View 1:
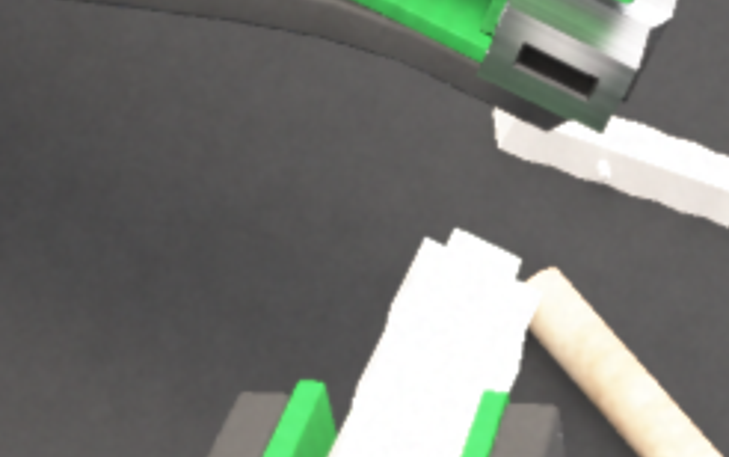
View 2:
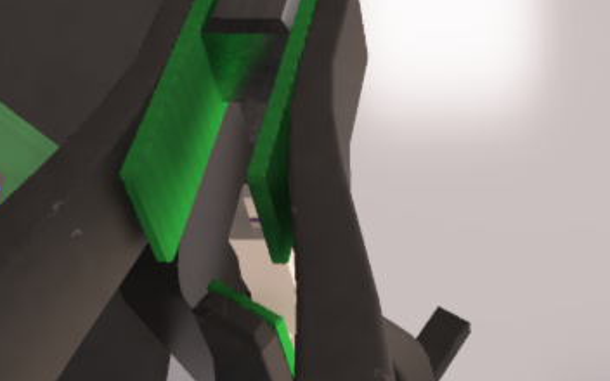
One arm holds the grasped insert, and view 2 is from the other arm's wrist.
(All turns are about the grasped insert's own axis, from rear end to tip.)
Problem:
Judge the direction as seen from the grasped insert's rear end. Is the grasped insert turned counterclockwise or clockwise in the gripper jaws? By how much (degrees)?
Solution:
clockwise, 29.1°

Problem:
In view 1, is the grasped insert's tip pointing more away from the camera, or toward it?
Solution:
away
